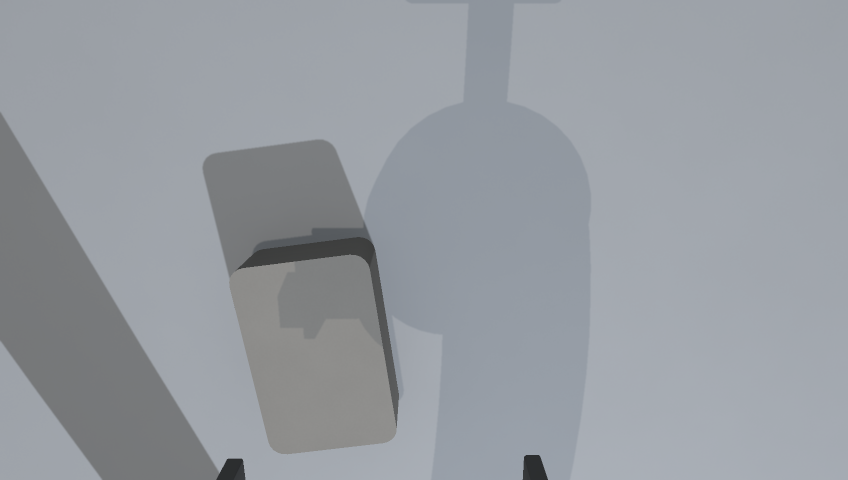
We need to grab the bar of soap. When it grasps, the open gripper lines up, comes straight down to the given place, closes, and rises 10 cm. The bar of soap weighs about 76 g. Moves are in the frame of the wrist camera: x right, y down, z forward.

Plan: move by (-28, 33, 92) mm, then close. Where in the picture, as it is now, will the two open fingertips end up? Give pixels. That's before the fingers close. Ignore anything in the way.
(254, 451) and (416, 450)

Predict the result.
The fingers miss it, and close on air.

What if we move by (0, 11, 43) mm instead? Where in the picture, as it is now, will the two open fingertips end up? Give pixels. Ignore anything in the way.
(290, 446) and (498, 443)

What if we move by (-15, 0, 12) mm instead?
(207, 451) and (460, 449)

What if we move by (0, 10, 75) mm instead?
(311, 411) and (486, 409)
